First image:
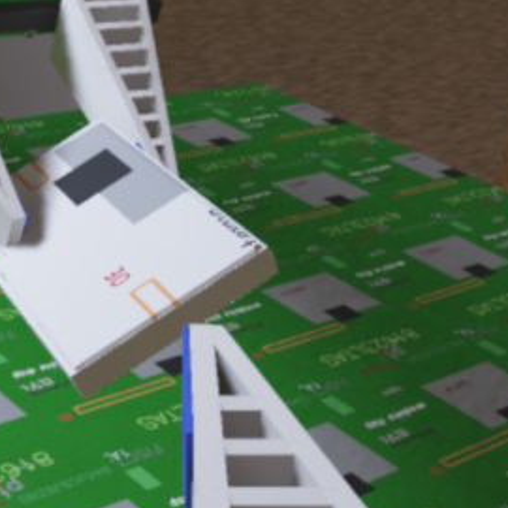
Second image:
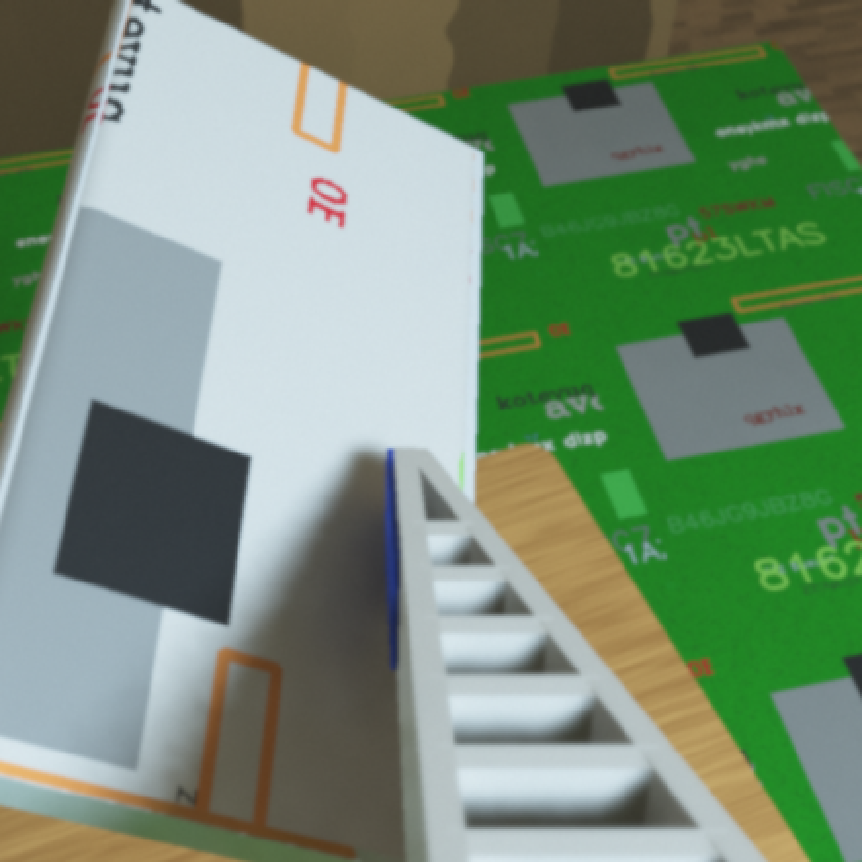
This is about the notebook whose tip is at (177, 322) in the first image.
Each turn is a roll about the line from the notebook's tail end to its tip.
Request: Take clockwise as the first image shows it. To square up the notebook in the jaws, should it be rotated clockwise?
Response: Yes
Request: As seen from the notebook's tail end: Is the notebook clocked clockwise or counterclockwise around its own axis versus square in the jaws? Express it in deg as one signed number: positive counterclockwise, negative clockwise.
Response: -28
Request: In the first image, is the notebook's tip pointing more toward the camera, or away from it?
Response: Toward
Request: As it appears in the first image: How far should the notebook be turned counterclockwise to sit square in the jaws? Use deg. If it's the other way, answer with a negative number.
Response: -28
